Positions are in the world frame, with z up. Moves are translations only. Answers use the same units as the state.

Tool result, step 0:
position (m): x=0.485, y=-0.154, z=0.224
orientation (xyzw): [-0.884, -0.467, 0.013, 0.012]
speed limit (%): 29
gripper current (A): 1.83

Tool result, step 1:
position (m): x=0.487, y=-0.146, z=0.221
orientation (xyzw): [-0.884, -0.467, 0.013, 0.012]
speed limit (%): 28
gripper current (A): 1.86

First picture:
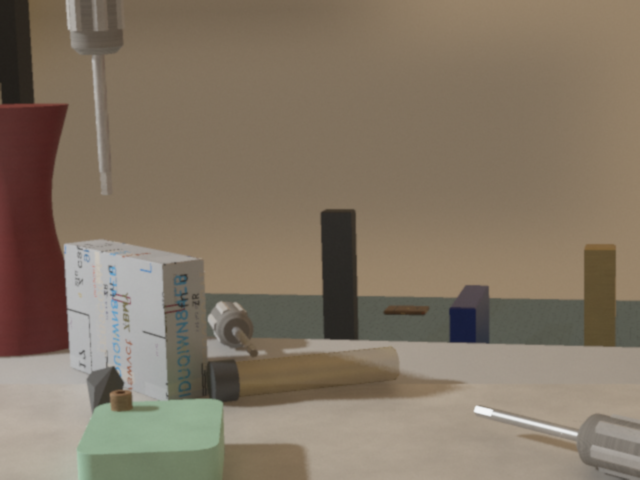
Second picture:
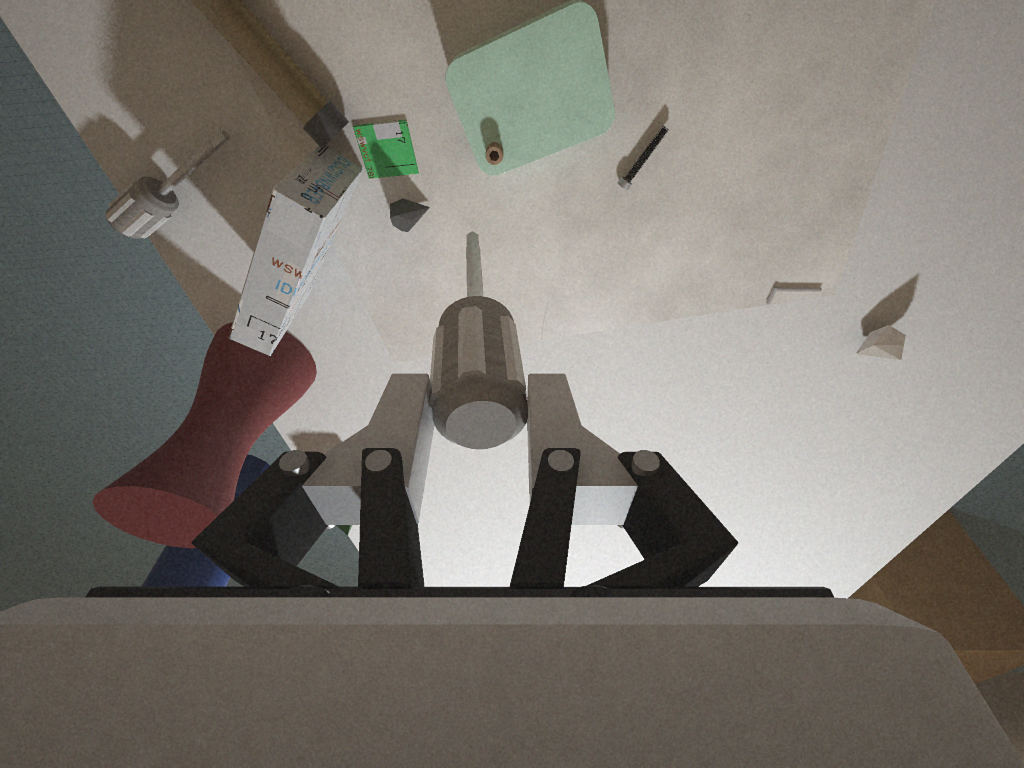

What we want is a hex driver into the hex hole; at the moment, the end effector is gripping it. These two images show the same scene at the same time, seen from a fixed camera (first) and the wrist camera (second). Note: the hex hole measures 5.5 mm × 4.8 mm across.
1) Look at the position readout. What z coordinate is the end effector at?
0.221 m

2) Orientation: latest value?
[-0.884, -0.467, 0.013, 0.012]

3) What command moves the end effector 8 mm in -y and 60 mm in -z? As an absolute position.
x=0.487, y=-0.154, z=0.161
